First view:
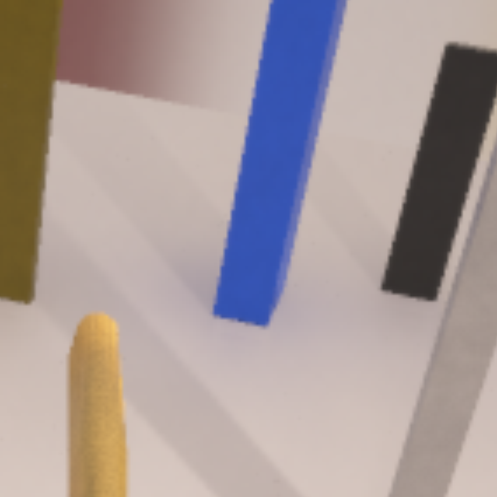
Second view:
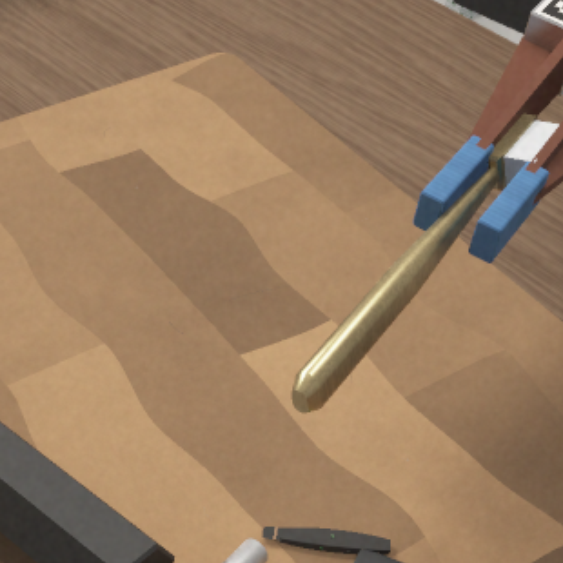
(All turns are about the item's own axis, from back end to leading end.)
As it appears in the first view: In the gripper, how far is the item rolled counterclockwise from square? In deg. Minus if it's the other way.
-18.4
